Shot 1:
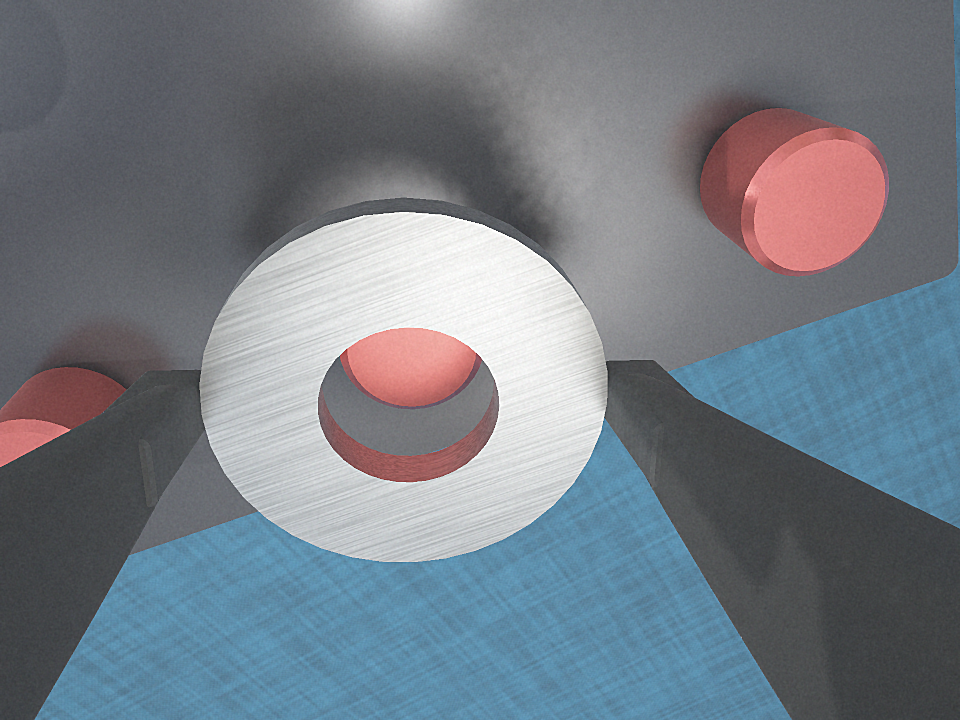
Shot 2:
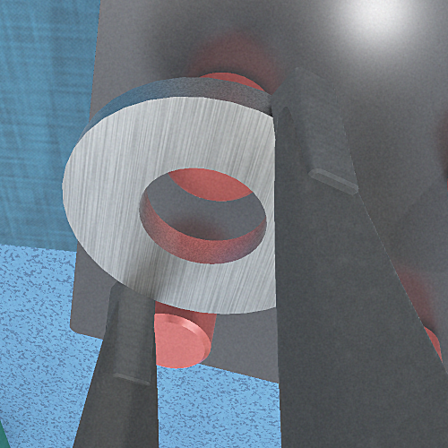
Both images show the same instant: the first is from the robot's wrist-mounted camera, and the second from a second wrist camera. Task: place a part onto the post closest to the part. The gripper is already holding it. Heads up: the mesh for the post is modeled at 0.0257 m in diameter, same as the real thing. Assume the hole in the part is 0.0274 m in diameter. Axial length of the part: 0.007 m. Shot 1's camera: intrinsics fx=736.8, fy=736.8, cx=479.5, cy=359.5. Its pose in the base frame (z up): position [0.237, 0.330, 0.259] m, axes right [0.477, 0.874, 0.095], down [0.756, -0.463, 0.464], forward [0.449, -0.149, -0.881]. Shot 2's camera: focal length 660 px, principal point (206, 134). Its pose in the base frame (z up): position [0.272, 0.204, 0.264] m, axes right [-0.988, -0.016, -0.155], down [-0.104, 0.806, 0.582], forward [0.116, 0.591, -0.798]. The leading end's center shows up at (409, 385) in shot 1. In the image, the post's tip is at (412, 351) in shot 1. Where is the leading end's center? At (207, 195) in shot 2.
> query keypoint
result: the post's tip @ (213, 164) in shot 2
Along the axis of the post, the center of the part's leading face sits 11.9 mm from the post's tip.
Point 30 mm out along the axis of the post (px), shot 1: (415, 449)
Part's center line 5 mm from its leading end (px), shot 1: (409, 401)
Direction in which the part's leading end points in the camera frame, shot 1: [-0.09, -0.46, 0.88]
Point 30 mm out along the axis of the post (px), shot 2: (191, 257)
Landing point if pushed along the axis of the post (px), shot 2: (215, 162)
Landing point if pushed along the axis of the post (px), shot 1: (408, 351)

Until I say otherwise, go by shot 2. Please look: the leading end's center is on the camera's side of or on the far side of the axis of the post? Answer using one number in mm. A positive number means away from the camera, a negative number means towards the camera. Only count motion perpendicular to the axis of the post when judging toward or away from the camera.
-1

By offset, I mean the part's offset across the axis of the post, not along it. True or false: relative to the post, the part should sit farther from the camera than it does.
True

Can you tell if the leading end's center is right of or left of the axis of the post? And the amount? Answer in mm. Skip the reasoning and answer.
0 mm

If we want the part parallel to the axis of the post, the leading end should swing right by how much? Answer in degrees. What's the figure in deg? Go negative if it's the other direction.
0
